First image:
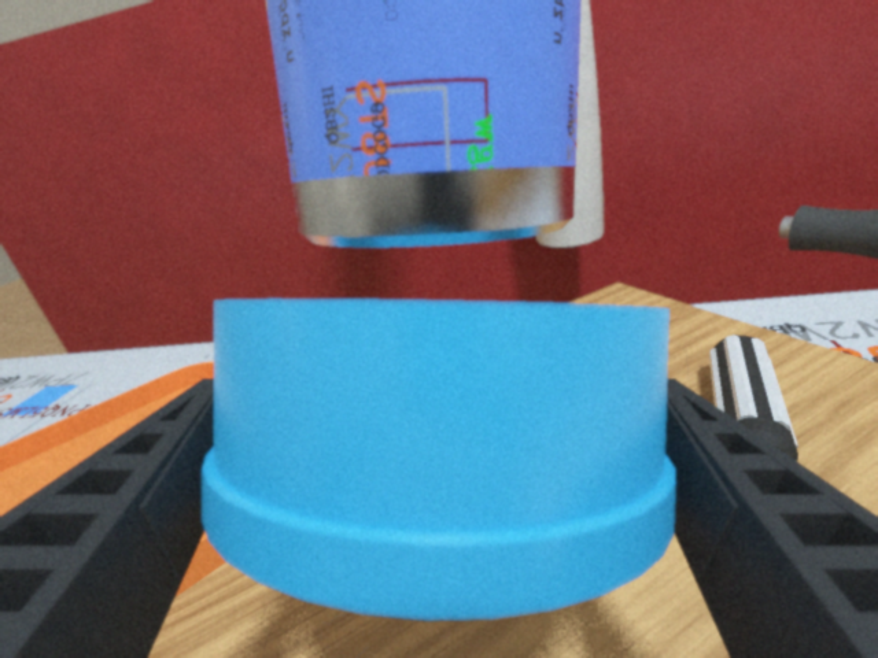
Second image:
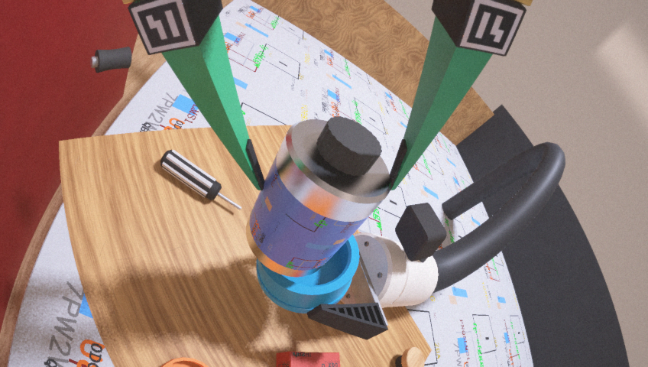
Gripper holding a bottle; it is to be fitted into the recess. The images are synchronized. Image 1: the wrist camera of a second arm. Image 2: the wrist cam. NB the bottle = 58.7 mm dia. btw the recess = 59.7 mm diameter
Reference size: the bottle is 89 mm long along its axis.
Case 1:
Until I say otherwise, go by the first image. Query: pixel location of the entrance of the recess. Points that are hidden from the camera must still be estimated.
(441, 306)

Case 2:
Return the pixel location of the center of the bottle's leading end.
(436, 230)

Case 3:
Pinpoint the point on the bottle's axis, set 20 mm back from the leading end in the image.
(431, 133)

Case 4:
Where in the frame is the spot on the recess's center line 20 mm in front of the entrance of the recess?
(443, 197)

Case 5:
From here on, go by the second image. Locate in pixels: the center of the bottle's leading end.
(288, 238)

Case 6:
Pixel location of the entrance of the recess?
(309, 247)

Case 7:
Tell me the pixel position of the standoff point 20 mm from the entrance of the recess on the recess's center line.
(313, 231)

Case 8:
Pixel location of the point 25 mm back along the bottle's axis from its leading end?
(302, 216)

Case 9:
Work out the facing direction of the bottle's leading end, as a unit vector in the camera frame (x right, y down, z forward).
[-0.44, 0.66, 0.61]

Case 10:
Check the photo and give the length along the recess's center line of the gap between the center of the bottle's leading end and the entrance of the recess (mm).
17

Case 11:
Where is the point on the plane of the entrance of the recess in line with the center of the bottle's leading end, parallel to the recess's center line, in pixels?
(286, 252)

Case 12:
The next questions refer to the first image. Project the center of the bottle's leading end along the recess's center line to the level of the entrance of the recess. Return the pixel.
(435, 307)

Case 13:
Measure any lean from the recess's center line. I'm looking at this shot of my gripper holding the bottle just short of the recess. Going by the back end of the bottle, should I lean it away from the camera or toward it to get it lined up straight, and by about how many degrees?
Away from the camera, 15.3°

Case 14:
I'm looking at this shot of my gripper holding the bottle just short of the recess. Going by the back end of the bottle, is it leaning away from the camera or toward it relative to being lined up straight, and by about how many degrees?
Toward the camera, 15.3°

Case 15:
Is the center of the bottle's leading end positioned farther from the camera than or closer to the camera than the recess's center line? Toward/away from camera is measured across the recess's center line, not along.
Farther

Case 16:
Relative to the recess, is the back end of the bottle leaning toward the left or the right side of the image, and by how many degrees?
Toward the left side, 4.1 degrees

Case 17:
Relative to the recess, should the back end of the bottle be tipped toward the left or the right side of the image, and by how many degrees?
Toward the right side, 4.1 degrees
